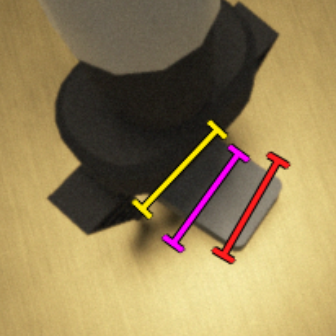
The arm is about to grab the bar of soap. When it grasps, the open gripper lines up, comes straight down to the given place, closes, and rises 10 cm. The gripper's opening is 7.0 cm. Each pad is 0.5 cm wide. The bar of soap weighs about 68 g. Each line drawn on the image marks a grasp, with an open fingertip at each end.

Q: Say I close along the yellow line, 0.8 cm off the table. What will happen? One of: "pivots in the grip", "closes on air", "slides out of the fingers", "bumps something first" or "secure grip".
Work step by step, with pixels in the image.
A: Open fingertips: [142, 209] and [217, 129]
Way in: clear.
The fingers overlap it by 1.4 cm from their tips.
Width at the pads: 5.0 cm
Once gripped, the pads press on it about 10° from head-on.
Weight: about 68 g
Center of mass: [211, 186], 2.3 cm horizontally from the middle of where it's gripped
The pads can hold that.
Answer: secure grip
